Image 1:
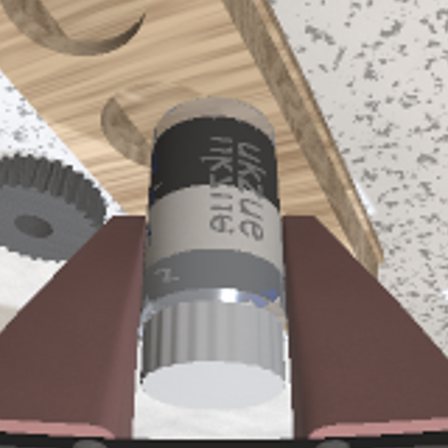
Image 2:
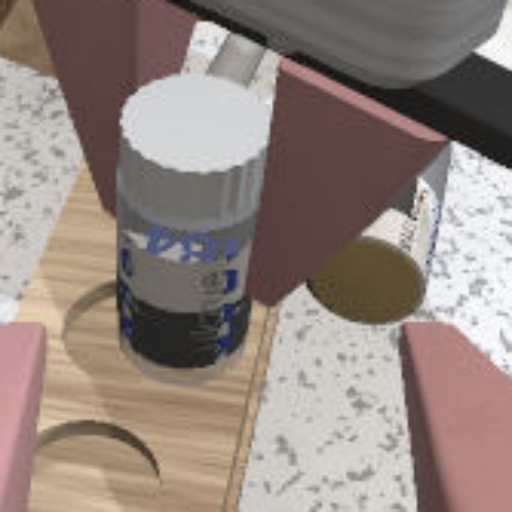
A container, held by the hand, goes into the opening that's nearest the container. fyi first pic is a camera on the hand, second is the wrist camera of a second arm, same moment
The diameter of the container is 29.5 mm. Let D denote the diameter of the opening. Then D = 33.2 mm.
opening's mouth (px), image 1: (165, 130)
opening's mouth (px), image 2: (132, 328)
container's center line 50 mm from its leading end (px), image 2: (192, 178)
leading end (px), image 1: (214, 133)
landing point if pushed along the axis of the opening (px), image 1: (215, 125)
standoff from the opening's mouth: 0.003 m
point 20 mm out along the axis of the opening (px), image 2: (125, 268)
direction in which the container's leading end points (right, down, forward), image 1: [-0.01, -0.80, 0.60]
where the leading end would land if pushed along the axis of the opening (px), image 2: (182, 344)
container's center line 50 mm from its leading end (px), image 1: (213, 319)
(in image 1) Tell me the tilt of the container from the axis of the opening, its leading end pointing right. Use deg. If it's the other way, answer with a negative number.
-6
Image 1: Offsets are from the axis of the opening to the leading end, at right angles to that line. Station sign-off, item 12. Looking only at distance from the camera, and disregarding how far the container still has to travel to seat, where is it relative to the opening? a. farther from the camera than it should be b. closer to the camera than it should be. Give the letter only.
b
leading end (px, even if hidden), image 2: (182, 337)
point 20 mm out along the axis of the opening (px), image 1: (152, 193)
